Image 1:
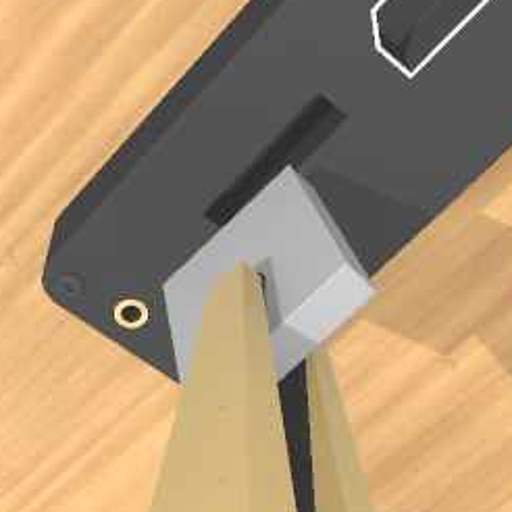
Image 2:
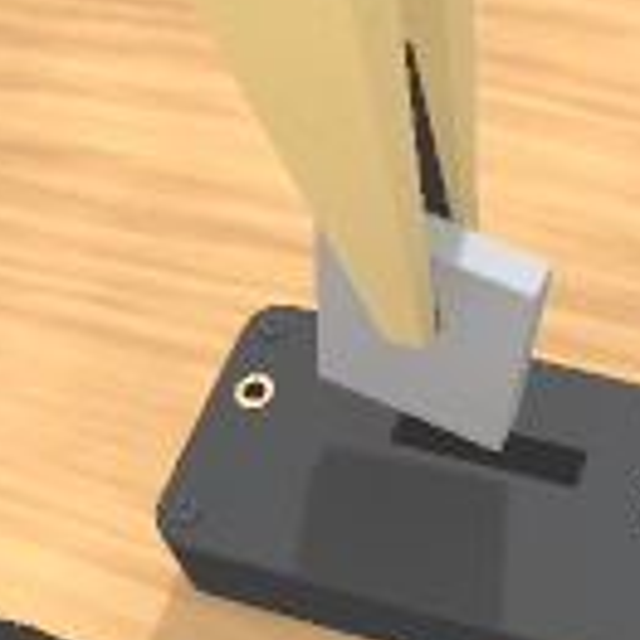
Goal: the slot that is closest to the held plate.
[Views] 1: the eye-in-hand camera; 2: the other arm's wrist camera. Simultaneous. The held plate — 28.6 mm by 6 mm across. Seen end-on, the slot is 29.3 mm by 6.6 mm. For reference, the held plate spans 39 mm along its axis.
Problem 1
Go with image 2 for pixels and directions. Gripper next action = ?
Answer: Swing the held plate's back end 8° to the left and 4° away from the viewer, pivoting on its leading end. Twist it 6° anticlockwise, as seen from its back end. Move the held plate 9.3 mm to the right and 4.1 mm toward the viewer. Then push it straight in.
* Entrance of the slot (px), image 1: (273, 166)
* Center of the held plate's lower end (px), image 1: (237, 236)
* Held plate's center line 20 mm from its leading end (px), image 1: (257, 289)
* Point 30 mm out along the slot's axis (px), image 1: (288, 259)
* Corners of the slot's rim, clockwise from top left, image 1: (318, 92), (348, 116), (231, 235), (202, 214)
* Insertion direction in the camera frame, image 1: [-0.04, -0.46, 0.88]
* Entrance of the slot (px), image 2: (487, 446)
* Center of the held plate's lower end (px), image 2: (416, 398)
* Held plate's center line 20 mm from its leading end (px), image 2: (424, 321)
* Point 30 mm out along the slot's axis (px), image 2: (475, 327)
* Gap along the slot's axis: 9.5 mm
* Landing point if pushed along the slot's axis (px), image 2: (422, 432)
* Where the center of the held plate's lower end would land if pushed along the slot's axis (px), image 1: (235, 208)
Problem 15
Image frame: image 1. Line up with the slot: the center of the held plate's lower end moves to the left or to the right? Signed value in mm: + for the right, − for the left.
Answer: 7.3
